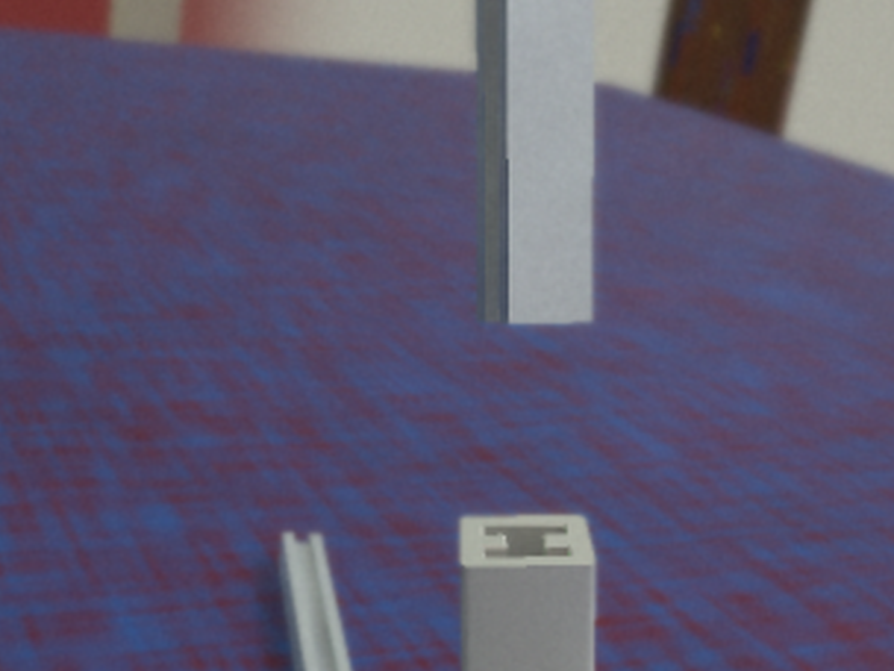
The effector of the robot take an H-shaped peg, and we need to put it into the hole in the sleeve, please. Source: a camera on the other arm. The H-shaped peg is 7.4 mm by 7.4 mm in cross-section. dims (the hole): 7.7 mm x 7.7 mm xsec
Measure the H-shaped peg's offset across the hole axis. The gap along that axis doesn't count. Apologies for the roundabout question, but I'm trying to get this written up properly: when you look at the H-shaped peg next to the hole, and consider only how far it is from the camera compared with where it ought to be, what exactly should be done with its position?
Move it farther from the camera
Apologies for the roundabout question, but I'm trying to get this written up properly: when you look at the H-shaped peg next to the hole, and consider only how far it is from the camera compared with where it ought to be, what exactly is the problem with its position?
It's too close to the camera
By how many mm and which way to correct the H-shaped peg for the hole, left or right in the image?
1 mm left
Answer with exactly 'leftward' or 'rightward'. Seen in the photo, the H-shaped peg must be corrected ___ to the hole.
leftward
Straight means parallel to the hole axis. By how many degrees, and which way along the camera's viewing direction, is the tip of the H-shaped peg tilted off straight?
12° toward the camera
